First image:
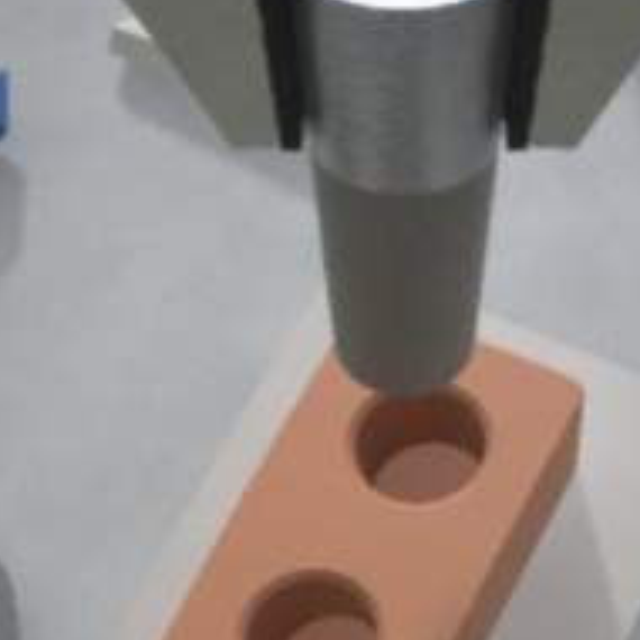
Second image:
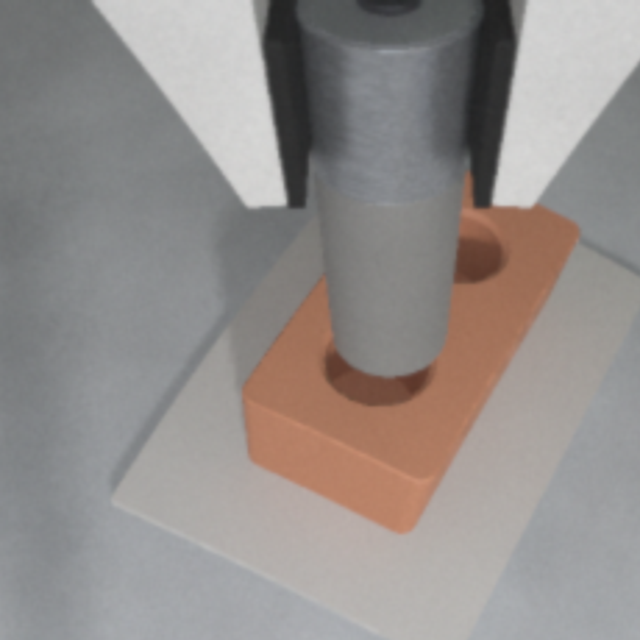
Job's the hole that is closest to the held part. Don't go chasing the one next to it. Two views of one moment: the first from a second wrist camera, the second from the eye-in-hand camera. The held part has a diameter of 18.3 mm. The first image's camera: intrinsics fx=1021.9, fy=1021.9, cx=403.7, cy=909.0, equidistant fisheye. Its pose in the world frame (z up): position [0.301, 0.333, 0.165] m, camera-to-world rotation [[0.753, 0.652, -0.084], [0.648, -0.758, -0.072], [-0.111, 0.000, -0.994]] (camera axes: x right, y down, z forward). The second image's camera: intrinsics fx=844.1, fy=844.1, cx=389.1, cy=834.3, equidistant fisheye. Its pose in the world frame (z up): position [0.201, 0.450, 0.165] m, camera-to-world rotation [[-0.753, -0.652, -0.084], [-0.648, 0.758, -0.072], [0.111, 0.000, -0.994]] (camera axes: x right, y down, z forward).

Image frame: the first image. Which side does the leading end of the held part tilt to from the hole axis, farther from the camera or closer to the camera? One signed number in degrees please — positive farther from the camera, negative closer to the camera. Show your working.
If it were straight, the held part would be seen about 33° from end-on
It's seen about 32° from end-on
Its back end leans 33 - 32 = 1° closer to the camera, so its leading end points farther from the camera
Answer: +1
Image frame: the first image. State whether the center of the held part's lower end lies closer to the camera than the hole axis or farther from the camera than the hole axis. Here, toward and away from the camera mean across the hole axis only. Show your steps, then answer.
The first image: leading end at (404, 339), hole at (418, 441)
The second image: leading end at (389, 331), hole at (378, 357)
Let g be the gap along the axis, d the offset away from the first image's camera, and s the offset to the right in the first image
s ≈ 1.1 mm
In the first image it looks 14.0 mm out along the axis: 0.45 g + 0.89 d - 0.01 s = 14.0
In the second image it looks 4.6 mm out along the axis: 0.54 g - 0.79 d - 0.27 s = 4.6
Solving: g = 18.5 mm, d = 6.4 mm
Answer: farther
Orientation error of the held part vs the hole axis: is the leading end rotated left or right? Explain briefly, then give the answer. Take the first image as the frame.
Leading end at (404, 339)
50 mm back along its center line: (404, 65)
If it were straight, that would be at (340, 68)
The difference has a component of 62.2 px right
At about 11.4 px/mm, that's 62.2 / 11.4 = 5.5 mm
Its back end leans asin(5.5 / 50) = 6° that way, so its leading end points left
Answer: left
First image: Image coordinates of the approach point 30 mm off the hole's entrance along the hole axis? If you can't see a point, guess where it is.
(393, 334)
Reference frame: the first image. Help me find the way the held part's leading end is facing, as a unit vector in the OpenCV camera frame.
[0.00, 0.00, 1.00]
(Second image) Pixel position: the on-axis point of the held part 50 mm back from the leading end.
(389, 102)
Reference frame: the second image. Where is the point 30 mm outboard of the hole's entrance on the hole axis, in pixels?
(397, 258)
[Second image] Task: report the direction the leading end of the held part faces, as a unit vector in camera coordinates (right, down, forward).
[0.00, 0.00, 1.00]
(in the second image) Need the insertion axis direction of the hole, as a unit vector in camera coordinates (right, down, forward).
[-0.11, 0.00, 0.99]
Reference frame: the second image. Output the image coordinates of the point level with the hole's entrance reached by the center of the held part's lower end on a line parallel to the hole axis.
(378, 386)
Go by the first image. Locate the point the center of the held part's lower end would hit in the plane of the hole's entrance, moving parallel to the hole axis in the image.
(418, 403)
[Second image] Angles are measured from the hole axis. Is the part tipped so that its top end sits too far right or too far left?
left
